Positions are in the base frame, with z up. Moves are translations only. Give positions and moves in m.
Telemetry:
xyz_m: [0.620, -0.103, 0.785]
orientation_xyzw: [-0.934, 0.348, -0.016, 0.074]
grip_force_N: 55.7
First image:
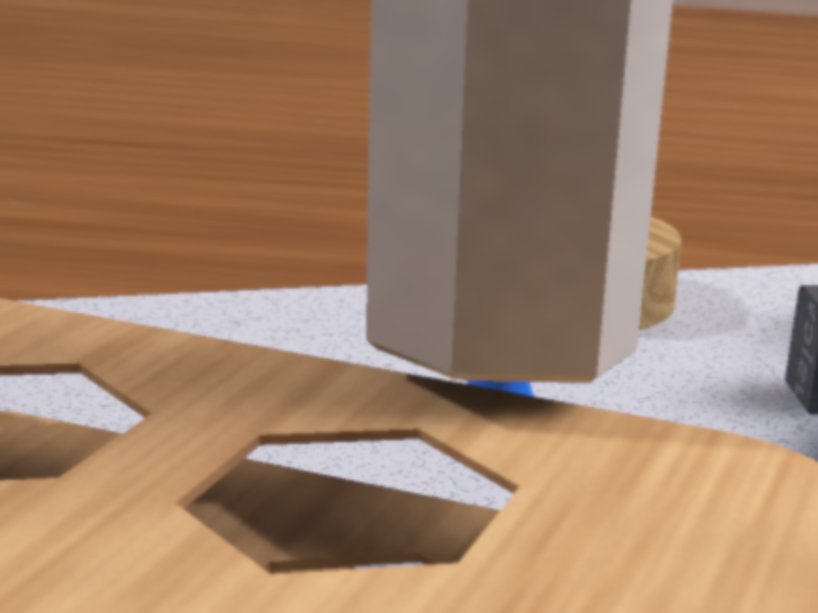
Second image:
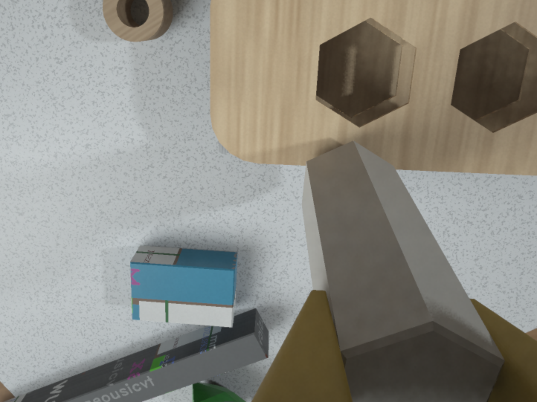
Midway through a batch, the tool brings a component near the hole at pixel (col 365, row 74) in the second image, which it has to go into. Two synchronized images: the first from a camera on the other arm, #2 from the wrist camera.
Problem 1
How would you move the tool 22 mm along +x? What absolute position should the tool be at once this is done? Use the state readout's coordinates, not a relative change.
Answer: [0.642, -0.103, 0.785]
